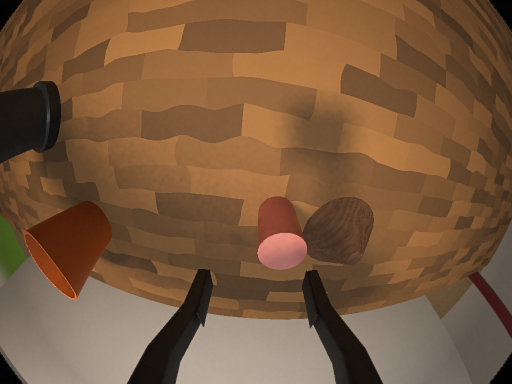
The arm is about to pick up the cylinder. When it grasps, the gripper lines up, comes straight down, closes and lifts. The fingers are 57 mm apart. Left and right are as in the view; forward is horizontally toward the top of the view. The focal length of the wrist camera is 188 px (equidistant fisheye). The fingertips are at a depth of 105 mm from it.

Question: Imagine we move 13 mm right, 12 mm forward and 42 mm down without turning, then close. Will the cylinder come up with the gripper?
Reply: Yes

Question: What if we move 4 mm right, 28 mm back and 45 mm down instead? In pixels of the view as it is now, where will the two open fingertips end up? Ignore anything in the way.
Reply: (229, 261) and (293, 261)

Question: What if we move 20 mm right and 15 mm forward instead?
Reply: (243, 263) and (340, 259)
